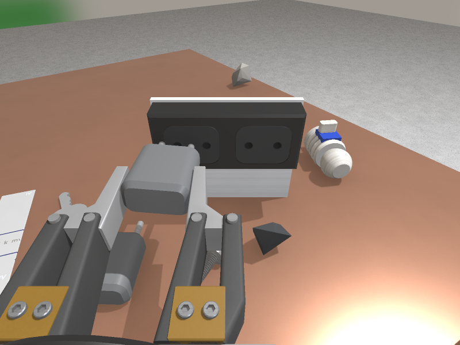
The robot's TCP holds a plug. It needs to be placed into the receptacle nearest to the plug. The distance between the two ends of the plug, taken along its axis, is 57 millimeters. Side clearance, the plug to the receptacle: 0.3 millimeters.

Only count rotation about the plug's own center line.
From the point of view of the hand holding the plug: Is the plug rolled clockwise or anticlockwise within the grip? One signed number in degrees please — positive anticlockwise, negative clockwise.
-4.0
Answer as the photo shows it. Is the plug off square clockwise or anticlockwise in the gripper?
clockwise
